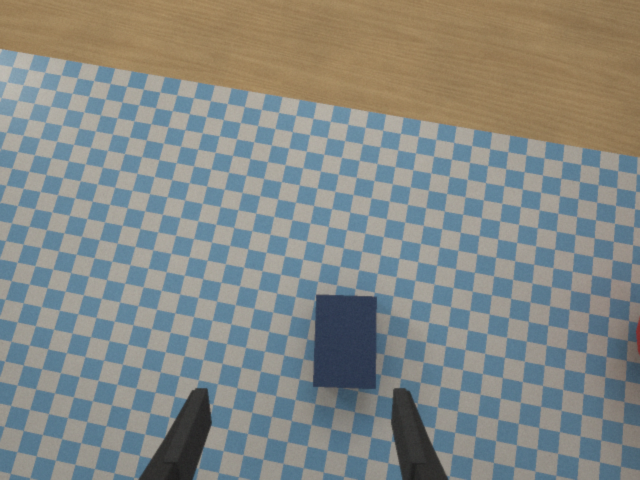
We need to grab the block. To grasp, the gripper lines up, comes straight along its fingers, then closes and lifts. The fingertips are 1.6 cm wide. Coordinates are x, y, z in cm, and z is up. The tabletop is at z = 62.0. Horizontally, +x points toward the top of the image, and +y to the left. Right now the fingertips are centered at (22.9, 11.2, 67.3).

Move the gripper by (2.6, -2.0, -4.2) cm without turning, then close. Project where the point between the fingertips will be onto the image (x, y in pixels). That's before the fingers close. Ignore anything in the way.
(344, 334)

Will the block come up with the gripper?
Yes

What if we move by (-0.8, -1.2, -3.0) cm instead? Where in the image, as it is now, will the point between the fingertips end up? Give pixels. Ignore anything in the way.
(329, 410)

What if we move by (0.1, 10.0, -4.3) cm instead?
(111, 385)

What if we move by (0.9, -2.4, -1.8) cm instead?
(356, 375)

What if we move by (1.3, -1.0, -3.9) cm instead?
(325, 360)
